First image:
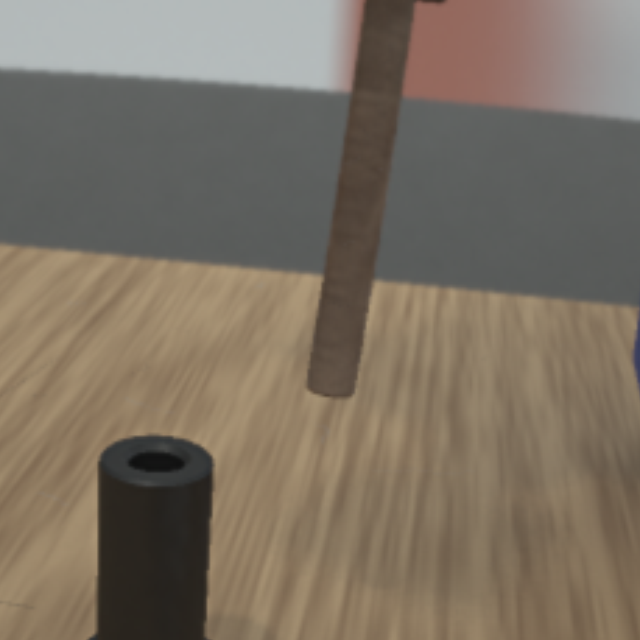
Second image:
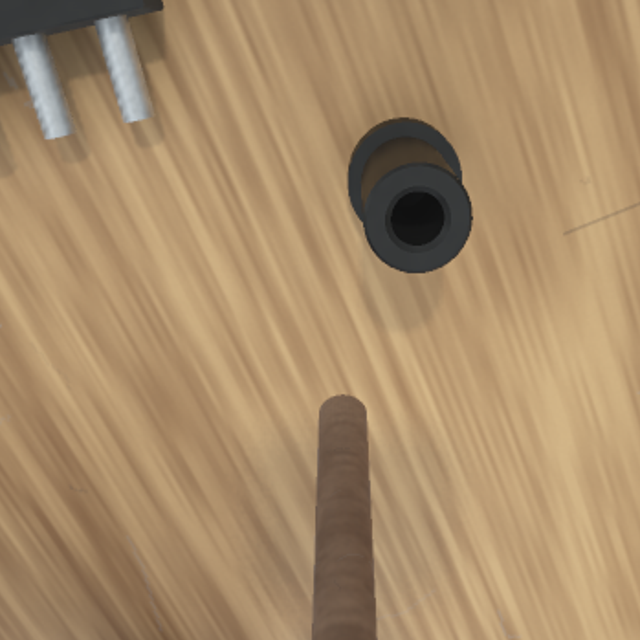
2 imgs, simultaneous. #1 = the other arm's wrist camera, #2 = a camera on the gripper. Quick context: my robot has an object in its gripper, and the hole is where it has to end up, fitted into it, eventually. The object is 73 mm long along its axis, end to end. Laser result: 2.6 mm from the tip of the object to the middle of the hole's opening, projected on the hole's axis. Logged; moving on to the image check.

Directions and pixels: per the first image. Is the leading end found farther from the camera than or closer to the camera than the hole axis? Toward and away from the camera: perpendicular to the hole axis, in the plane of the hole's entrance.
farther
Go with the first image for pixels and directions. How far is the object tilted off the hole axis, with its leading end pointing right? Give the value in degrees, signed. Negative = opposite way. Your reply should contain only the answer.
-5
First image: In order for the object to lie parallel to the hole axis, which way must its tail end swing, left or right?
left
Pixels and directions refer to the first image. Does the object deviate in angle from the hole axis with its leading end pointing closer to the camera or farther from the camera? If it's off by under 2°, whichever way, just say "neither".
closer
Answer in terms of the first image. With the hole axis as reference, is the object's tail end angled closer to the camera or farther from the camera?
farther
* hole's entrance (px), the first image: [156, 457]
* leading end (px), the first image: [329, 393]
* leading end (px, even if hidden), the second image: [342, 412]
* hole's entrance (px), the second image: [418, 220]
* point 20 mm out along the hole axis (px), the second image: [432, 260]
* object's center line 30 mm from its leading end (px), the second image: [344, 585]
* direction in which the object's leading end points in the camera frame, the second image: [-0.02, -0.61, 0.79]
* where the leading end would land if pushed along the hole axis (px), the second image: [343, 404]
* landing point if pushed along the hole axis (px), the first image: [328, 412]
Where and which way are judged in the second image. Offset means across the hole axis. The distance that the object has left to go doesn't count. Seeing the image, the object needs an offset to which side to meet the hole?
The right
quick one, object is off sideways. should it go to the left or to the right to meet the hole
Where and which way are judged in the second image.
to the right
